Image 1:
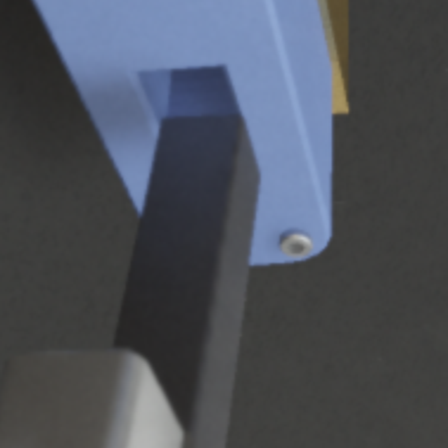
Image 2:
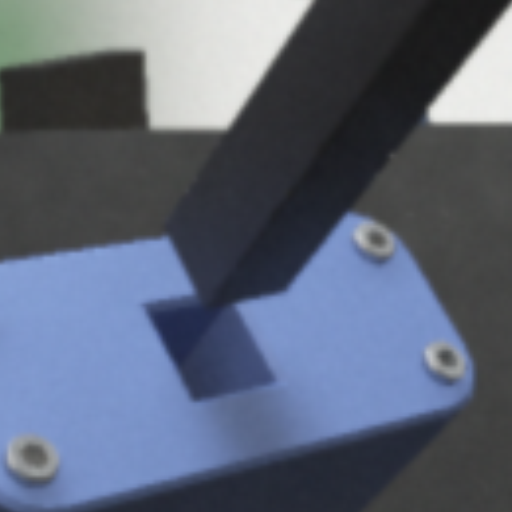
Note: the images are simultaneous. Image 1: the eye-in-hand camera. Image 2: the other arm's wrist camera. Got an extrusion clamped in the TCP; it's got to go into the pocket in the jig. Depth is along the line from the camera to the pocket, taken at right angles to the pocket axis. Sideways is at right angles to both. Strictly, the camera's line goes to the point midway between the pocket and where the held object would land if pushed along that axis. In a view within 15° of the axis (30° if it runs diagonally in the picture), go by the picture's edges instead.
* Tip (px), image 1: [212, 149]
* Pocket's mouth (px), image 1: [191, 107]
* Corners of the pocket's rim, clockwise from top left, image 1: [135, 76], [221, 69], [242, 136], [163, 142]
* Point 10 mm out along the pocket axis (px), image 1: [185, 165]
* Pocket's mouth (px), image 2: [216, 344]
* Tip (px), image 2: [225, 257]
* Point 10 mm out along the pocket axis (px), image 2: [260, 287]
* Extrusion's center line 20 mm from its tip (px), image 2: [314, 135]
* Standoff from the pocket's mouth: 9.9 mm
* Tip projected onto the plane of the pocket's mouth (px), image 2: [183, 315]
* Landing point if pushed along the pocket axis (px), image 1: [217, 92]

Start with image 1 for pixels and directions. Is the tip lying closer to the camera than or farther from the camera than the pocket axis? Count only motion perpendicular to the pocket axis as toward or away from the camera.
Closer

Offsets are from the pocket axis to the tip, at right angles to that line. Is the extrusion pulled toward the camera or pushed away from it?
pulled

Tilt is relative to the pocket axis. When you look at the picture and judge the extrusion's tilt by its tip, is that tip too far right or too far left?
The tip is too far right.

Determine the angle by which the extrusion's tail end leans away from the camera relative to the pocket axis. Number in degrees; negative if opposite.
-3
